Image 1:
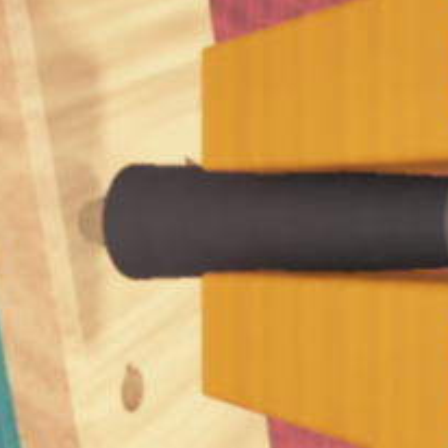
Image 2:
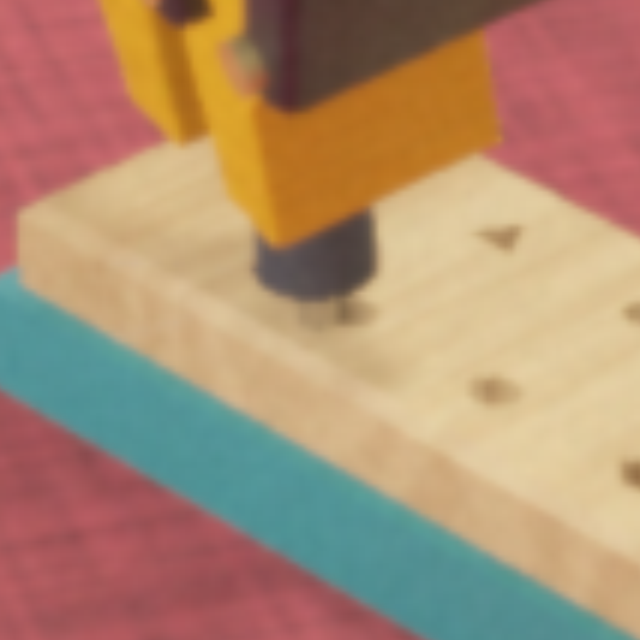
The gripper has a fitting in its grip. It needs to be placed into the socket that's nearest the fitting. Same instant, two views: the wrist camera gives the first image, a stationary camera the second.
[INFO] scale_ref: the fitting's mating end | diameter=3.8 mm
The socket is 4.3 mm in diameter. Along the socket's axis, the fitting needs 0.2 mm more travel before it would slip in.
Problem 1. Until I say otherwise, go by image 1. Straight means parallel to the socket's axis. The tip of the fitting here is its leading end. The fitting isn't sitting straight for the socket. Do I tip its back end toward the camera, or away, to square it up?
Away
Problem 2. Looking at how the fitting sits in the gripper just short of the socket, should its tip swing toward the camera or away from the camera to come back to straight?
Its tip should swing 3° toward the camera.
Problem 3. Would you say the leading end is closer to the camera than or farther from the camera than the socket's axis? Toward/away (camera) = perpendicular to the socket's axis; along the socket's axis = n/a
Closer
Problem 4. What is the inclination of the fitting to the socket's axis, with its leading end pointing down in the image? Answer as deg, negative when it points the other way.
0
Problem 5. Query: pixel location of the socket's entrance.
(105, 222)
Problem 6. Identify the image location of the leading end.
(90, 221)
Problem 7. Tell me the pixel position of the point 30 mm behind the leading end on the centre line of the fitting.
(431, 221)
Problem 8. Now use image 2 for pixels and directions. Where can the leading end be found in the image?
(319, 317)
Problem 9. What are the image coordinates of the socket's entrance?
(351, 311)
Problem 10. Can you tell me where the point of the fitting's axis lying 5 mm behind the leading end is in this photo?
(316, 265)
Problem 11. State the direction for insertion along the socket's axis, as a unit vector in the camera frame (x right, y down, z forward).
[-0.07, 0.86, 0.51]
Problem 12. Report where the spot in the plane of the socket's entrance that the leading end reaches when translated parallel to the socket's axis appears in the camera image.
(319, 320)
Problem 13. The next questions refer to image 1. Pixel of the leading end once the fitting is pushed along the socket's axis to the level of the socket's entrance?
(88, 221)
